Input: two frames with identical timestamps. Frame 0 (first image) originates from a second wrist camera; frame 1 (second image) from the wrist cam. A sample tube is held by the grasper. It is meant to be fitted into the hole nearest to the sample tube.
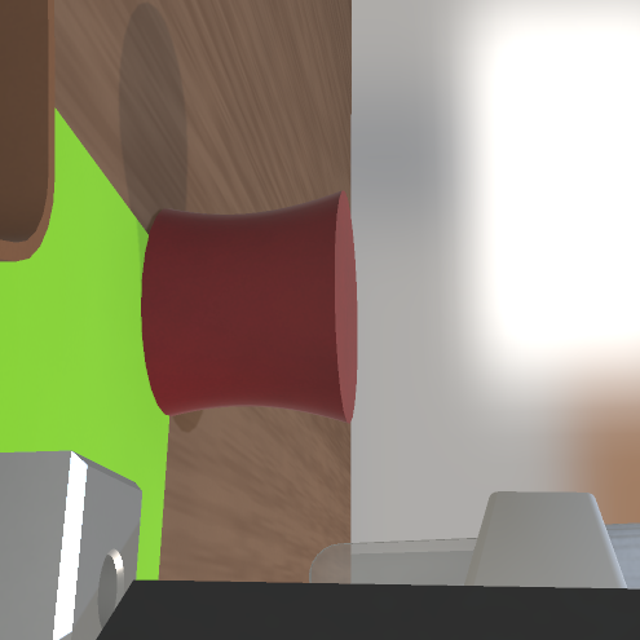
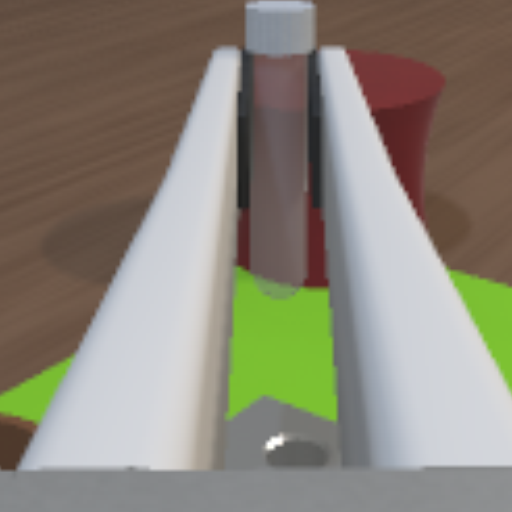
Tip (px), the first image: (309, 577)
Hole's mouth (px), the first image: (111, 591)
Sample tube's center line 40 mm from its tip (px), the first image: (618, 563)
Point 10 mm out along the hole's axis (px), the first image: (187, 589)
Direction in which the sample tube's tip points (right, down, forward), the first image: [-1.00, 0.03, -0.04]
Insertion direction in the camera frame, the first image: [-1.00, 0.03, 0.01]
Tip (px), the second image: (279, 295)
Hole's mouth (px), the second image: (297, 452)
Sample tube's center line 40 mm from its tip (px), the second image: (280, 29)
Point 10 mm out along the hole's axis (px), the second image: (296, 391)
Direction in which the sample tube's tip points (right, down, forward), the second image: [0.00, 0.99, 0.11]
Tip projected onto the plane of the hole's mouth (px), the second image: (280, 459)
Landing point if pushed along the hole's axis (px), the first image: (104, 583)

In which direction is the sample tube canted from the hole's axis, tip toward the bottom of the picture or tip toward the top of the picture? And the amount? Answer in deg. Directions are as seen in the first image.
Down, 1 degree

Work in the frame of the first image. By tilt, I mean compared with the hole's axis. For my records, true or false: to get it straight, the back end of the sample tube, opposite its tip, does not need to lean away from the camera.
True

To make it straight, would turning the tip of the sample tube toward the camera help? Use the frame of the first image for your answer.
No

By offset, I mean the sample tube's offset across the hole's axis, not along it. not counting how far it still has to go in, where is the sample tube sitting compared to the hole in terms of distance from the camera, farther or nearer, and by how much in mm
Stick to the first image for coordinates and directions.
nearer, 3.0 mm

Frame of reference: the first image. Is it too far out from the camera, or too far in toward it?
Too far in toward the camera, 3.0 mm.
